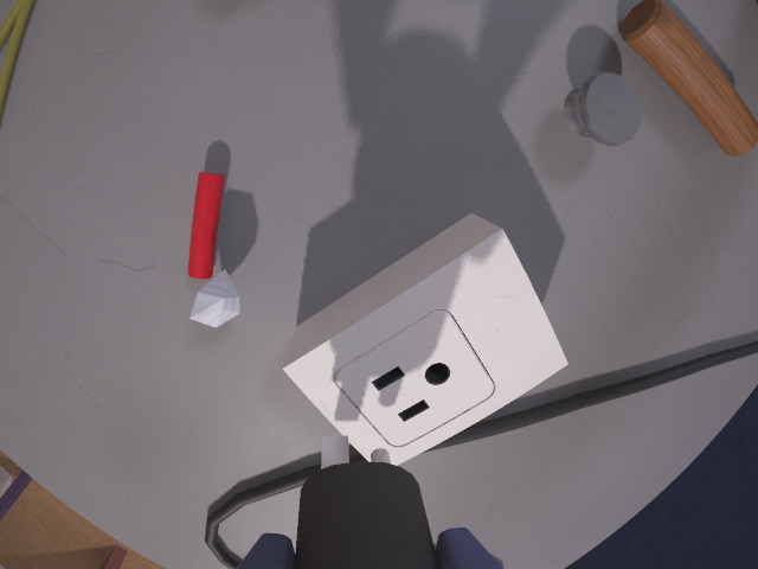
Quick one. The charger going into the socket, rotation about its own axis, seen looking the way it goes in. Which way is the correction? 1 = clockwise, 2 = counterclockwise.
2
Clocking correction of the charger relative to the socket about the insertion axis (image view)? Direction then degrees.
CCW 33 deg
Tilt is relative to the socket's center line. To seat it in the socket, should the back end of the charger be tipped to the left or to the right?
left
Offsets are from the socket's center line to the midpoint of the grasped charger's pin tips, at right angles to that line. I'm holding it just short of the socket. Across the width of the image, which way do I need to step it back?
To the right.
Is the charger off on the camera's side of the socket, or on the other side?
the other side
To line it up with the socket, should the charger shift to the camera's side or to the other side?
the camera's side
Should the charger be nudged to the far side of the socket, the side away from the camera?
No
